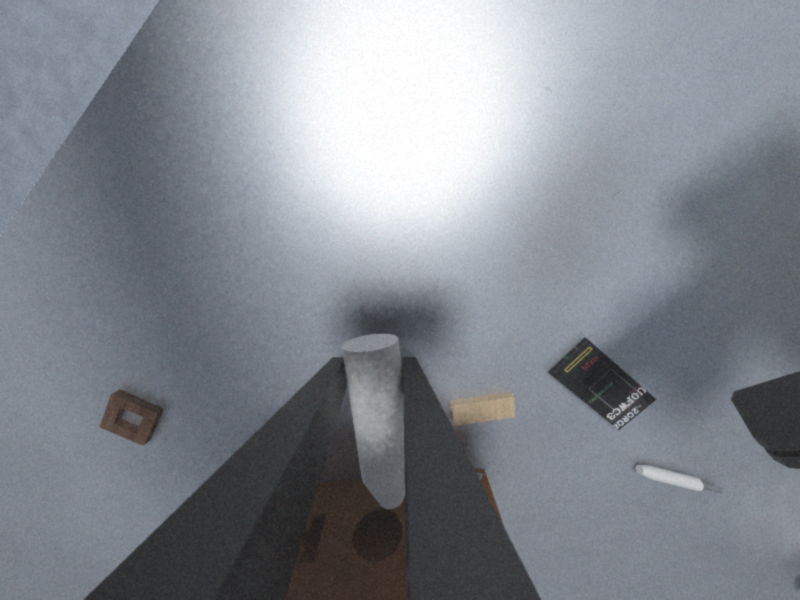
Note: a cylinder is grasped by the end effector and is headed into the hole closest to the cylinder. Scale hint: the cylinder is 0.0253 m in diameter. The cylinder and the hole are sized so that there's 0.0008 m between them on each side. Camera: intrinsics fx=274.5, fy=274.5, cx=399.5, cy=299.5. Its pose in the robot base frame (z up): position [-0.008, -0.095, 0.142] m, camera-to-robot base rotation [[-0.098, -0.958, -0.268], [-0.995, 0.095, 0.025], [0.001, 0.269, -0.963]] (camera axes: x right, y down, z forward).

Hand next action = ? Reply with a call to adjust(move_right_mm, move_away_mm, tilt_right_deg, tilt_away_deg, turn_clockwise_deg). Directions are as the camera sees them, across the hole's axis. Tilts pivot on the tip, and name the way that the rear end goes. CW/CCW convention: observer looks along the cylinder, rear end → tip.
adjust(-9.4, 6.0, -1, -7, 0)
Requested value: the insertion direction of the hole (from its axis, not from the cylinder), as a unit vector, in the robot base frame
[-1.00, 0.00, 0.00]
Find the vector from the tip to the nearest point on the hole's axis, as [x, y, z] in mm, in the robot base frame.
[0.0, 10.4, -3.9]
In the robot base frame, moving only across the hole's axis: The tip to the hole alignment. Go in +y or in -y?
+y
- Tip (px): (391, 497)
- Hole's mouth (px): (377, 531)
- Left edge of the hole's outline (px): (352, 539)
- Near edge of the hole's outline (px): (381, 560)
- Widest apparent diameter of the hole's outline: 57 px
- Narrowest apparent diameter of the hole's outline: 48 px
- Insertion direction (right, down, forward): [0.10, 0.96, 0.27]
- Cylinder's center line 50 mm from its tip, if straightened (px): (379, 411)
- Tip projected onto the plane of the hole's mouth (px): (396, 538)
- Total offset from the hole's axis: 11.1 mm
